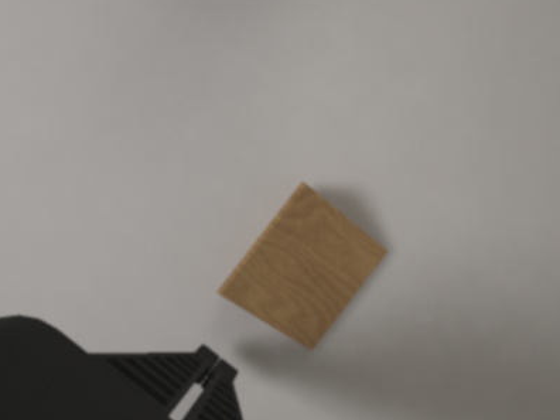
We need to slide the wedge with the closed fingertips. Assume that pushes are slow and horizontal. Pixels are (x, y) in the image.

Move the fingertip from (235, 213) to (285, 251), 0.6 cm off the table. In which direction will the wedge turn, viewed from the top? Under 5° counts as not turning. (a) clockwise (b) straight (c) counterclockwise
b
